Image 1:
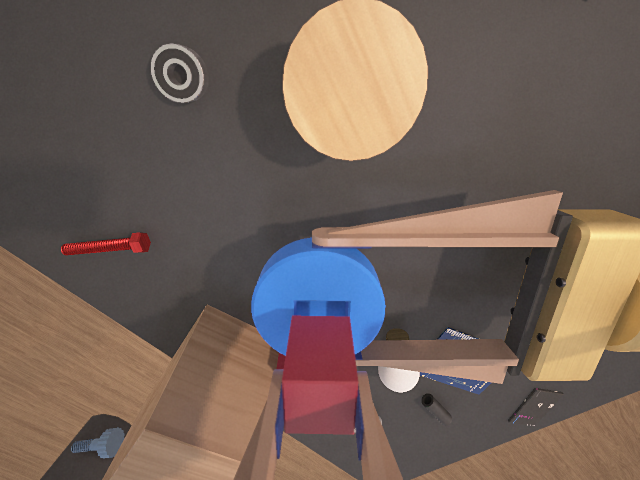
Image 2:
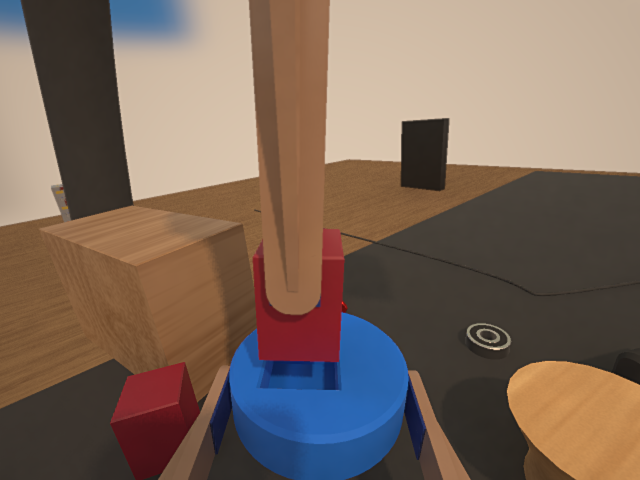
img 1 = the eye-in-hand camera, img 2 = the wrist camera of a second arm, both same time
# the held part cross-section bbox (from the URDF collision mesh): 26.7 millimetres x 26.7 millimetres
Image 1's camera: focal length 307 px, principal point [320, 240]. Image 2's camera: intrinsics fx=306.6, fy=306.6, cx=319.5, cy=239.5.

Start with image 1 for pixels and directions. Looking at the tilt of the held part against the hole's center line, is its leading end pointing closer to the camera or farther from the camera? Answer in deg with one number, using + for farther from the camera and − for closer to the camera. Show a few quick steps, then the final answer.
Leading end at [320, 338]
30 mm back along its center line: [319, 390]
If it were straight, that would be at [319, 390]
The difference has a component of 0.0 px closer to the camera
At about 1.9 px/mm, that's 0.0 / 1.9 = 0.0 mm
Its tail end leans asin(0.0 / 30) = 0° that way
Answer: 0
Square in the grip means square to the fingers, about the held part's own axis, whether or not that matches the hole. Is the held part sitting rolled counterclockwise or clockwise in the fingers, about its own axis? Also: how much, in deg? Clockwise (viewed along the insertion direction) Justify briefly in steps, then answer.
Across its leading end, its midline runs from [294, 337] to [347, 338]
Square in the fingers, that would run from [294, 337] to [347, 338]
So it's rolled about 0°
Answer: 0 deg
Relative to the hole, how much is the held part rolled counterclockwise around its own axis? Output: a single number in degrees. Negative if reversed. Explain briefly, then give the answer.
Across its leading end, its midline runs from [294, 337] to [347, 338]
Matched to the hole, that would run from [294, 337] to [347, 338]
So it's rolled about 0°
Answer: 0
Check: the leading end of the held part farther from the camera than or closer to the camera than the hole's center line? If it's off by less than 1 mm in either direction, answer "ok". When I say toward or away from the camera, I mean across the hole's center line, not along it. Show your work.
Image 1: leading end at [320, 338], hole at [320, 324]
Image 2: leading end at [301, 336], hole at [301, 358]
Let g be the gap along the axis, d the offset away from image 1's camera, and s the offset to the right in image 1
s ≈ 0.0 mm
In image 1 it looks 6.3 mm out along the axis: 0.61 g + 0.79 d = 6.3
In image 2 it looks 0.0 mm across the axis (right is positive): -1.0 d - 0.07 s = 0.0
Solving: g = 10.3 mm, d = 0.0 mm
Answer: ok
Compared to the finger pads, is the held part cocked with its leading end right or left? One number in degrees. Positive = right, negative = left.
0
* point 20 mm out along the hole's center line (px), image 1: [320, 352]
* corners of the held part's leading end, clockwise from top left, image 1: [293, 315], [348, 316], [345, 359], [294, 358]
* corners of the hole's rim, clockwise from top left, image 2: [272, 335], [335, 336], [338, 387], [259, 385]
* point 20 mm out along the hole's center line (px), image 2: [301, 314]
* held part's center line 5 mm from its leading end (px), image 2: [301, 325]
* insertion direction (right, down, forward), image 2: [-0.02, 0.94, 0.35]
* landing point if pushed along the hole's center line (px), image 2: [301, 358]
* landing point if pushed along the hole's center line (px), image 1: [320, 324]
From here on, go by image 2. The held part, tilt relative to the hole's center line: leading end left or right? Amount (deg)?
0 deg
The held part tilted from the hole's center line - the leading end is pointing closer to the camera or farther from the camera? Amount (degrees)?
0 deg
